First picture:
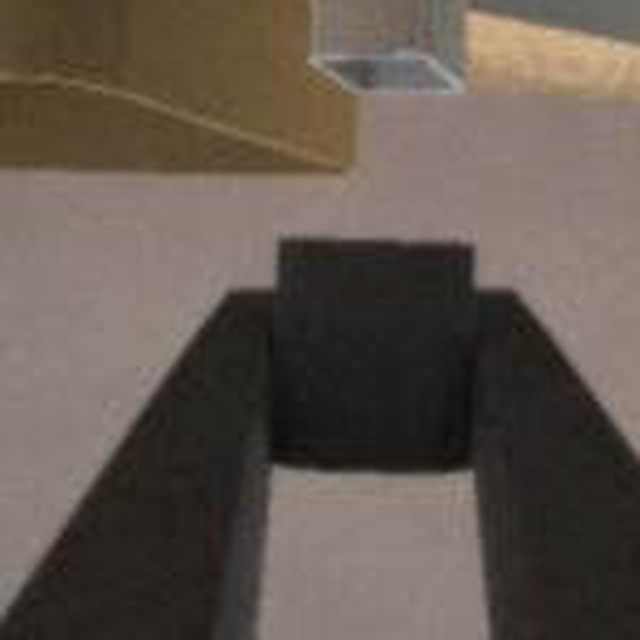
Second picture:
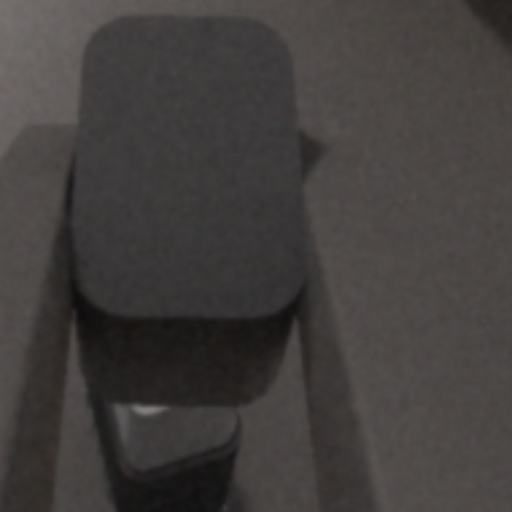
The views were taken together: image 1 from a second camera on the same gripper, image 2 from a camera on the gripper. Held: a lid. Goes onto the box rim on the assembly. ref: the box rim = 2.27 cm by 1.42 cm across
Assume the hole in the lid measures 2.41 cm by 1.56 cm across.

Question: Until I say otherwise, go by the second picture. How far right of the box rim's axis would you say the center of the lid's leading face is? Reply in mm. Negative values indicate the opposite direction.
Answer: 1

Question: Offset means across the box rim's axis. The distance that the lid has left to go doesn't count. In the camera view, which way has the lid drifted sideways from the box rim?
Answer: To the right

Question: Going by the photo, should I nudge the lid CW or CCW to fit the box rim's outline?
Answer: Nudge it 17° CCW.

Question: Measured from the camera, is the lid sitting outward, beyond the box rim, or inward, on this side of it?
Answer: Inward

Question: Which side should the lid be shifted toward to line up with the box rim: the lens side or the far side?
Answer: the far side
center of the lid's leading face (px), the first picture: (376, 246)
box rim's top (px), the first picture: (390, 76)
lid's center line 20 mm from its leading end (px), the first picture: (370, 423)
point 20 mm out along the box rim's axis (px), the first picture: (384, 246)
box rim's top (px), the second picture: (164, 301)
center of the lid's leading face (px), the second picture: (179, 257)
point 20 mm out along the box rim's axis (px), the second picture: (170, 228)
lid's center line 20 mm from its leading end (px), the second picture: (187, 169)
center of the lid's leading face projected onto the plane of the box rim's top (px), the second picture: (173, 328)
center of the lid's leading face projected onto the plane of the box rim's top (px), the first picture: (382, 70)

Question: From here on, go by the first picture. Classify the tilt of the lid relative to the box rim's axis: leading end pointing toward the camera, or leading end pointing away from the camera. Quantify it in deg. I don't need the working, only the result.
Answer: 0°

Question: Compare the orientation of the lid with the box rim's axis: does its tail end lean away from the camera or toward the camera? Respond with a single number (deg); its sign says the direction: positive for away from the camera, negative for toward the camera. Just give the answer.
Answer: 0
